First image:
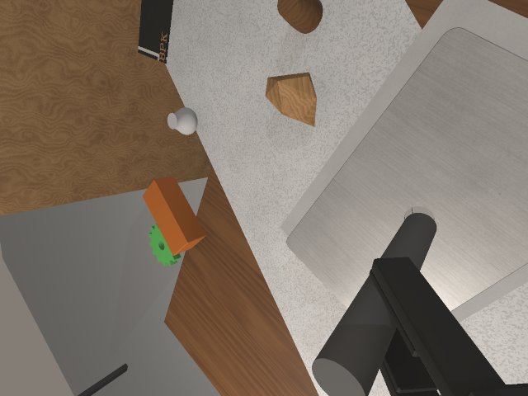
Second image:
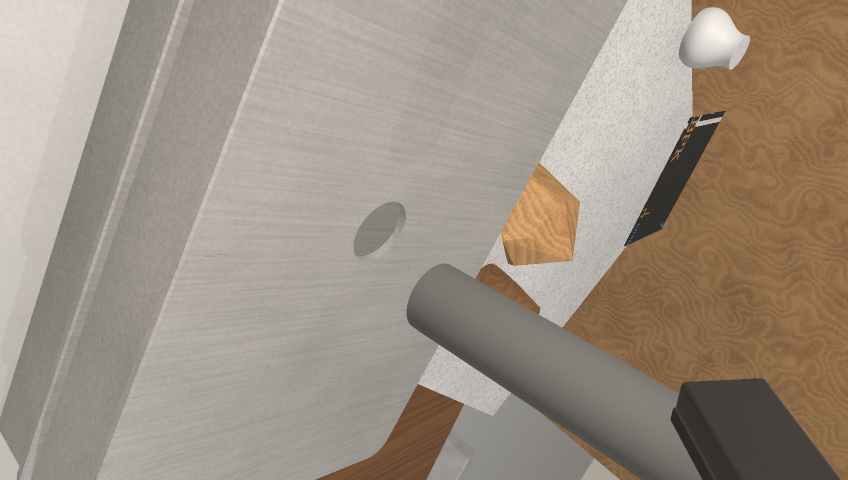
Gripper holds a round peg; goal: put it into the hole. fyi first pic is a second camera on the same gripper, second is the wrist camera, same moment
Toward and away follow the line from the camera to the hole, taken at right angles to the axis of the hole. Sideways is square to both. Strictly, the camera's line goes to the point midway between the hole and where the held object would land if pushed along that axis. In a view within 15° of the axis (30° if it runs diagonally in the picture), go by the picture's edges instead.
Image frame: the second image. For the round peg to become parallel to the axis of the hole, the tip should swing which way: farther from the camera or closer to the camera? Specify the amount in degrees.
closer, 7°
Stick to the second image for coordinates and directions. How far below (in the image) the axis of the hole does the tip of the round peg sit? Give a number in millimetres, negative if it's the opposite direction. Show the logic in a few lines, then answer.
Tip at (432, 296), hole at (380, 231)
Gap along the axis ≈ 17.5 mm
Pushed straight in, it lands at (370, 245)
Its miss has a component of 17.0 px down in the image
Scale that way ≈ 5.11 px/mm
Offset = 17.0 / 5.11 = 3.3 mm
So: 3.3
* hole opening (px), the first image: (419, 219)
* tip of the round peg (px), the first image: (419, 226)
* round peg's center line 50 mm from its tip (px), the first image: (385, 290)
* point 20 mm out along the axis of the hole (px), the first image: (411, 230)
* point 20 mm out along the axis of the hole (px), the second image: (453, 289)
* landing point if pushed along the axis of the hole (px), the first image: (425, 216)
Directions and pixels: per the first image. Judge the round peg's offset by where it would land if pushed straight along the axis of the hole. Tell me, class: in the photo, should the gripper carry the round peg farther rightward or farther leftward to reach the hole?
It should carry it farther leftward.
